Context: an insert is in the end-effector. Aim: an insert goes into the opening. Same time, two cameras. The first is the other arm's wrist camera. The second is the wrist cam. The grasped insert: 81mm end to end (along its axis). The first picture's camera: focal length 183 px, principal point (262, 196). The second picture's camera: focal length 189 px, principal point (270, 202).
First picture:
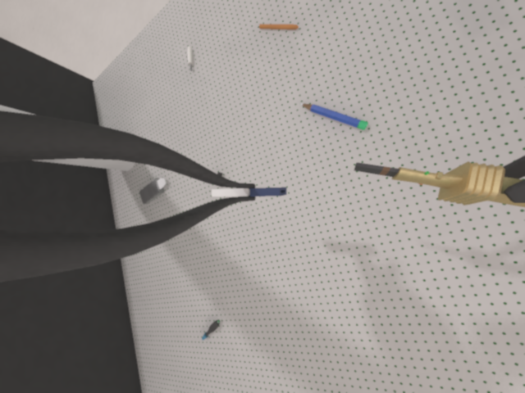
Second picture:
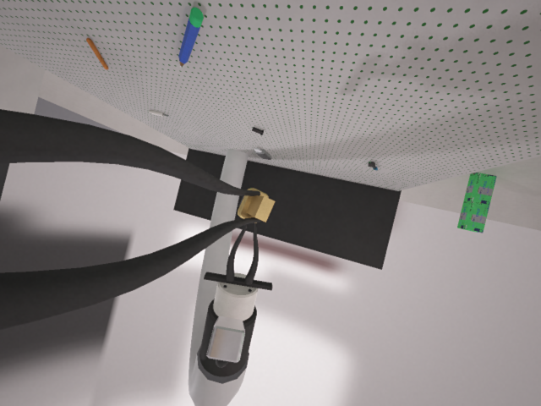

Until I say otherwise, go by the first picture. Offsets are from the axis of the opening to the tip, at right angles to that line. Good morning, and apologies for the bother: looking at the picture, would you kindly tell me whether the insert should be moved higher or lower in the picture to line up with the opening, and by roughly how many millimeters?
Lower, by 13.7 mm
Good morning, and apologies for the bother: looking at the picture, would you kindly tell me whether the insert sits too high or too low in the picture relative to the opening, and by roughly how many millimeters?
Too high, by 13.7 mm
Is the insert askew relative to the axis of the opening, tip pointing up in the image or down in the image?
Up
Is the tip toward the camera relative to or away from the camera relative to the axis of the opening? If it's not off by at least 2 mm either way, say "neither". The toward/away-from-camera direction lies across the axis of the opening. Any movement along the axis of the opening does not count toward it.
neither
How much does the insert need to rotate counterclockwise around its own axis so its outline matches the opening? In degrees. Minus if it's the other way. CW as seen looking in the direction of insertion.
+14.6
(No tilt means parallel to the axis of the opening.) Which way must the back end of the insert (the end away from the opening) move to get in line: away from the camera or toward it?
Away from the camera
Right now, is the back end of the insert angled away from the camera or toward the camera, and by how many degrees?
Toward the camera, 2.2 degrees
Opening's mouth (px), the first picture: (283, 191)
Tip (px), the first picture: (354, 167)
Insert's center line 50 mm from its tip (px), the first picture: (468, 185)
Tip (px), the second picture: (241, 201)
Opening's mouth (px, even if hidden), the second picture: (255, 203)
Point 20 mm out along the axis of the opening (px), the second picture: (255, 202)
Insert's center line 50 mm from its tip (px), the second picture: (252, 205)
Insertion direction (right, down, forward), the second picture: [-0.08, 0.01, 1.00]
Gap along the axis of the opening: 0.0443 m
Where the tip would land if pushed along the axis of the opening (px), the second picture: (244, 202)
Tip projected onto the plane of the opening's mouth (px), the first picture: (282, 171)
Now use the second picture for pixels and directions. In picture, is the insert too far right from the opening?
No
